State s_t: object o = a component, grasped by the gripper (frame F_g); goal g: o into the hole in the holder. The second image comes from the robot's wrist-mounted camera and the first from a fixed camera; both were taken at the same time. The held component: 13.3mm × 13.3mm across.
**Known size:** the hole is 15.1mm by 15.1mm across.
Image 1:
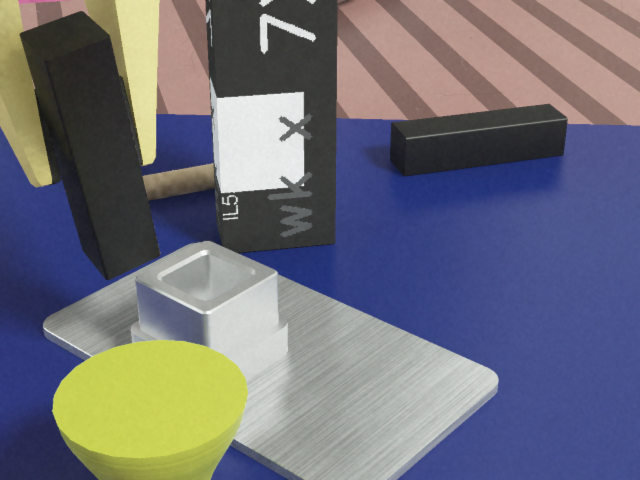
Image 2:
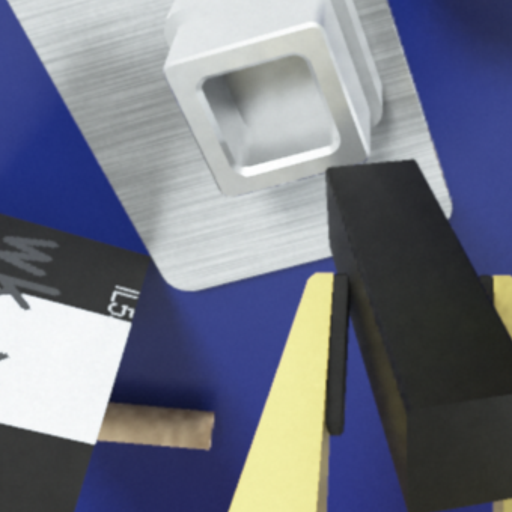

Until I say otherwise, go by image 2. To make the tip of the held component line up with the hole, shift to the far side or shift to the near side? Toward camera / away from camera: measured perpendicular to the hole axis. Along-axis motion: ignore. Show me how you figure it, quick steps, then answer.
Image 2: leading end at (372,204), hole at (269,116)
Image 1: leading end at (121,252), hole at (206,274)
Let g be the gap along the axis, d the offset away from image 2's camera, and s the offset to the right in image 2
s ≈ 15.4 mm
In image 2 it looks 9.9 mm out along the axis: 0.49 g + 0.86 d - 0.1 s = 9.9
In image 1 it looks 5.9 mm out along the axis: 0.86 g + 0.48 d - 0.18 s = 5.9
Solving: g = 3.9 mm, d = 11.1 mm
Answer: Near side
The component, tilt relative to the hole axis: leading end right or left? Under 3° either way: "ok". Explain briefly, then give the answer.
Leading end at (372,204)
50 mm back along its center line: (462,426)
If it were straight, that would be at (375,479)
The difference has a component of 80.0 px right
At about 9.8 px/mm, that's 80.0 / 9.8 = 8.2 mm
Its back end leans asin(8.2 / 50) = 9° that way, so its leading end points left
Answer: Left
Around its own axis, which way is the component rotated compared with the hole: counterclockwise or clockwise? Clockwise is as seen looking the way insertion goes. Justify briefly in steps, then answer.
Across its leading end, its midline runs from (327,209) to (417,199)
Matched to the hole, that would run from (329,220) to (415,188)
So it's rolled about 17° clockwise
Answer: Clockwise
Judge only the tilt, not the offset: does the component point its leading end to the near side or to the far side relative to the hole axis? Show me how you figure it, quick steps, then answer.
Leading end at (372,204)
50 mm back along its center line: (462,426)
If it were straight, that would be at (375,479)
The difference has a component of 48.3 px to the near side
At about 6.81 px/mm, that's 48.3 / 6.81 = 7.1 mm
Its back end leans asin(7.1 / 50) = 8° that way, so its leading end points to the far side
Answer: Far side
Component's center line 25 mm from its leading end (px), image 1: (97,160)
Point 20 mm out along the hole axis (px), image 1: (201,192)
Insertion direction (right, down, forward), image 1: [0.00, 0.87, 0.48]
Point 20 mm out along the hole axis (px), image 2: (256,195)
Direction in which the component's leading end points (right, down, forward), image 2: [-0.24, -0.45, 0.86]
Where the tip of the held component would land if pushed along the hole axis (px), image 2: (372,189)
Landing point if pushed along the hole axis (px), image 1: (122,268)
